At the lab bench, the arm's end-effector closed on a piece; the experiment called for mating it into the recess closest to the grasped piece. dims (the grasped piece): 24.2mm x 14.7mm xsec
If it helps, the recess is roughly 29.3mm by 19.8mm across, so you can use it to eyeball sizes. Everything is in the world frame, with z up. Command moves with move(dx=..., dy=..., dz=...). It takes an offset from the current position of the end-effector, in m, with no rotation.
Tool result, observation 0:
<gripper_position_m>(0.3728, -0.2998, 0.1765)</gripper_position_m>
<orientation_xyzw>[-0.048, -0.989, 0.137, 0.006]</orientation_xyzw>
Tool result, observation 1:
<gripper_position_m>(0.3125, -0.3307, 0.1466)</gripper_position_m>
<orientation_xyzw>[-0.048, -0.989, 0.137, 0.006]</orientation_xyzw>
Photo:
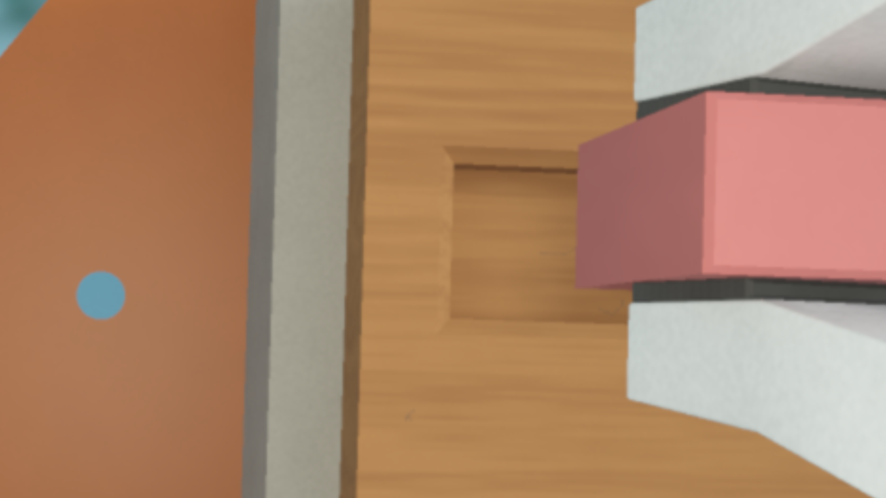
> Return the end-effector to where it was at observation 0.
move(dx=0.0603, dy=0.0309, dz=0.0299)
